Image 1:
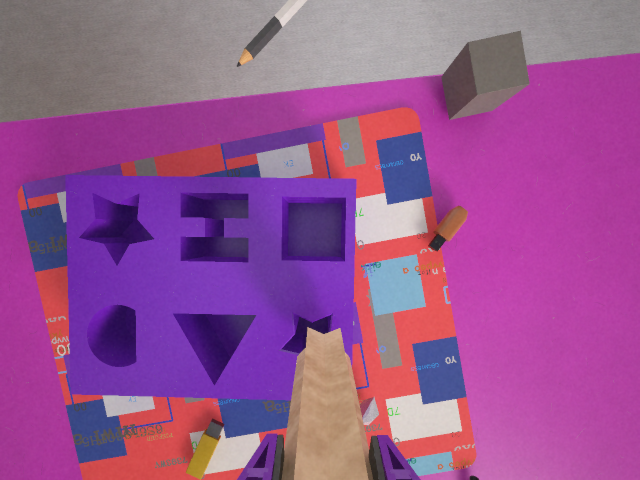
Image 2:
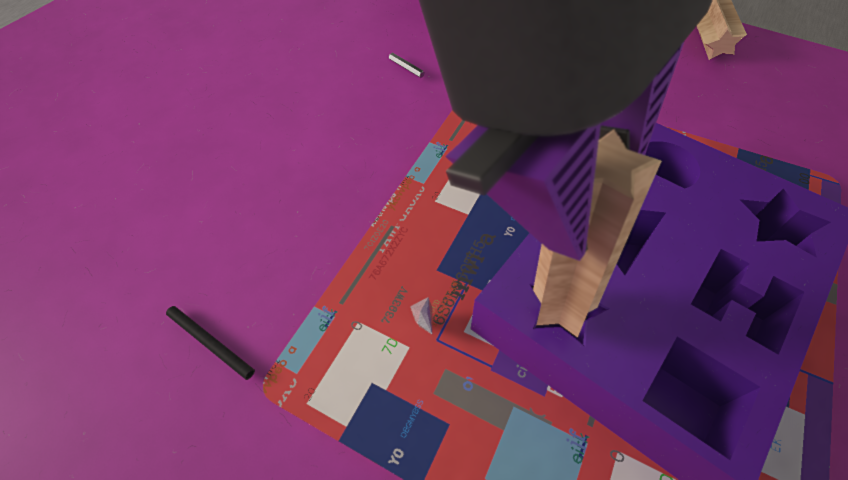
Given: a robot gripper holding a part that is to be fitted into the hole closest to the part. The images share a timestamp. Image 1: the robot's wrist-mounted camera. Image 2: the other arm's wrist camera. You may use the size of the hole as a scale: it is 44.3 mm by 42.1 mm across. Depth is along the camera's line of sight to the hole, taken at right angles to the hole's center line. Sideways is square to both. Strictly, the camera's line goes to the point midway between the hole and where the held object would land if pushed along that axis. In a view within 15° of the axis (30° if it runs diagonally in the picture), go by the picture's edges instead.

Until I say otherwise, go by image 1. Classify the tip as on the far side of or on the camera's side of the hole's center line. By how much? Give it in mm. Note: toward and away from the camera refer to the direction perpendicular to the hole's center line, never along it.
far side, 1 mm
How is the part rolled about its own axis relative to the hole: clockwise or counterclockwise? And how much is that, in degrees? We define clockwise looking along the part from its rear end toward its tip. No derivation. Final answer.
0°
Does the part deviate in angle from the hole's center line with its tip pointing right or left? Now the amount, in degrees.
left, 1°
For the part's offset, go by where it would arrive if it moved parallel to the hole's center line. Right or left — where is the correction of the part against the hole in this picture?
Left
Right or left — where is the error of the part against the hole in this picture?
Right
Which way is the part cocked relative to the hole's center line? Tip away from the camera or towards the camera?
towards
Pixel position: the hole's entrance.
(311, 340)
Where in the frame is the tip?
(323, 347)
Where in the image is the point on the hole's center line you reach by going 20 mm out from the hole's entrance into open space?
(310, 352)
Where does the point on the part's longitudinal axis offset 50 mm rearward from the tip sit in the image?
(325, 395)
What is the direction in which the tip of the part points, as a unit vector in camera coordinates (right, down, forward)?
[0.01, -0.13, 0.99]
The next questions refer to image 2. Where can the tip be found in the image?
(562, 308)
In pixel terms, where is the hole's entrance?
(566, 306)
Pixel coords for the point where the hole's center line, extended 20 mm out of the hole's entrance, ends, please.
(574, 291)
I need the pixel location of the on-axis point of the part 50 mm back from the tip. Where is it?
(577, 258)
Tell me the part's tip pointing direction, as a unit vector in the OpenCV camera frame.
[0.10, 0.58, 0.81]
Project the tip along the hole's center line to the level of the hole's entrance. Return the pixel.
(557, 316)
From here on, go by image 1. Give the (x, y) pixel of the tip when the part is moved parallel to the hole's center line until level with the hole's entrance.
(323, 341)
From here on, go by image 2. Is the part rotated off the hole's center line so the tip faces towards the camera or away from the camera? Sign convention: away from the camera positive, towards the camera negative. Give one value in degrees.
0
